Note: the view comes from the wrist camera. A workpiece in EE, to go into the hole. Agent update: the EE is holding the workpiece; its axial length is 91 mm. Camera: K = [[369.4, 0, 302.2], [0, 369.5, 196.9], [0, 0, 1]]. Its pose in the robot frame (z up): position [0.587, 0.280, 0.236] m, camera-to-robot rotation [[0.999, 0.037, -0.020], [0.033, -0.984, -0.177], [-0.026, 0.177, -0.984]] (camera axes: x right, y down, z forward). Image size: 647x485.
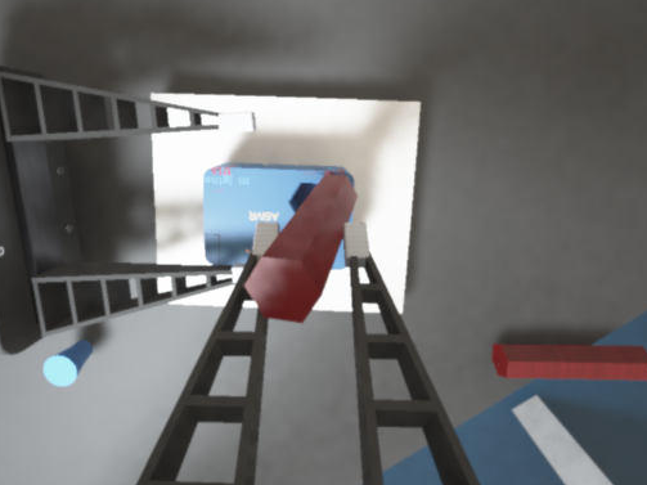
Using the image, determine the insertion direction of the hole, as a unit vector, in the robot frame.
[0.00, 0.00, -1.00]
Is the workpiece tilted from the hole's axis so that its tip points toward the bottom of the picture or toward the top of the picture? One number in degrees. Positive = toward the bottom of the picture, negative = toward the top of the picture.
-8
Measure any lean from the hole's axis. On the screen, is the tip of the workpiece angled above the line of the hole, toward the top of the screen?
Yes
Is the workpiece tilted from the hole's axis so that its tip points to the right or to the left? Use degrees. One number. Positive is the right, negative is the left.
13
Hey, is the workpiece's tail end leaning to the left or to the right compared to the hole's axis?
left
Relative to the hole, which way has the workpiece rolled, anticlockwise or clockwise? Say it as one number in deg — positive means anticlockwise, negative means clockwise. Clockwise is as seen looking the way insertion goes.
2
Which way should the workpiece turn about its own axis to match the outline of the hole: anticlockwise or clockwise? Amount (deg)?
2° clockwise
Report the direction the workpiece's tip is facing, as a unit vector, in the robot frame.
[0.22, 0.15, -0.97]
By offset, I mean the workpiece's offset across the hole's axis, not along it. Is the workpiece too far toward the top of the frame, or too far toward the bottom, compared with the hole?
Too far toward the top
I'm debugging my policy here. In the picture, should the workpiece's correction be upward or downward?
Downward
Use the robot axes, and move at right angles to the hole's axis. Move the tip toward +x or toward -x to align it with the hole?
-x
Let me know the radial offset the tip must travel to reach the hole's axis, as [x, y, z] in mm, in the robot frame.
[-11.7, -5.3, 0.0]
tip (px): (335, 194)
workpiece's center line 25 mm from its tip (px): (326, 211)
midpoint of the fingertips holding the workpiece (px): (311, 227)
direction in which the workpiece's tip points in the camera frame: [0.25, -0.31, 0.92]
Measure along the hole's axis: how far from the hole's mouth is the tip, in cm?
Hard to tell from nearly end-on: about 0.00 to 1.10 cm. A side view would settle it.
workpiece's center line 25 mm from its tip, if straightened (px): (338, 203)
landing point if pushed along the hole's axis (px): (334, 193)
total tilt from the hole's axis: 15°
